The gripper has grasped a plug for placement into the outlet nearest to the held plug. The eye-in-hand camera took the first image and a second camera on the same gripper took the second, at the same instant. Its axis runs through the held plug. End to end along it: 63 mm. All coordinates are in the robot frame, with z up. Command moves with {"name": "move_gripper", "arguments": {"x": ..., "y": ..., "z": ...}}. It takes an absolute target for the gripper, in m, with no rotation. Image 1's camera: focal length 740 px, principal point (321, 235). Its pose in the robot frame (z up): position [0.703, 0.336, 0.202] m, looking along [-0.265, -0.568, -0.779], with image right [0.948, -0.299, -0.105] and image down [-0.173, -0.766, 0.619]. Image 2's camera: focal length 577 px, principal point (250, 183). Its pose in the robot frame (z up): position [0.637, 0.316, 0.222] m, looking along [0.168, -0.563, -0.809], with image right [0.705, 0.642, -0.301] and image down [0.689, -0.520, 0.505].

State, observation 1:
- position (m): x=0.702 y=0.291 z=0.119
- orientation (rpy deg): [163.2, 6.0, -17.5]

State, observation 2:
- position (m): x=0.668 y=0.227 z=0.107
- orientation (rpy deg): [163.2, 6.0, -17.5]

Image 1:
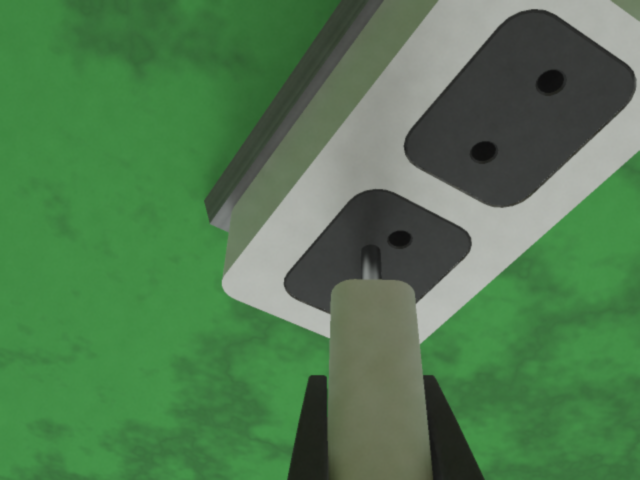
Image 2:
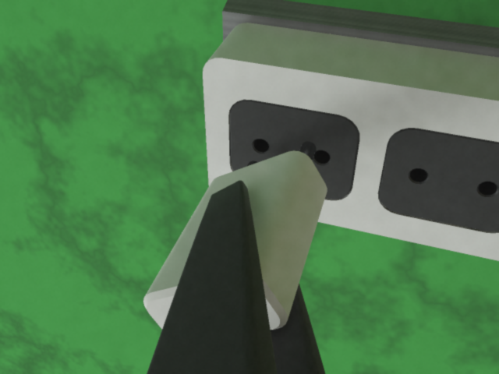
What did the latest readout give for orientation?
[163.2, 6.0, -17.5]
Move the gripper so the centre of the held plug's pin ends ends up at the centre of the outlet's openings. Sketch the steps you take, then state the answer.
Now at x=0.668 y=0.227 z=0.107
Move by x=0.002 y=0.001 z=-0.004
x: 0.668 + 0.002 = 0.670
y: 0.227 + 0.001 = 0.228
z: 0.107 - 0.004 = 0.103
Answer: {"name": "move_gripper", "arguments": {"x": 0.670, "y": 0.228, "z": 0.103}}
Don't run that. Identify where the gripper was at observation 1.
x=0.702 y=0.291 z=0.119
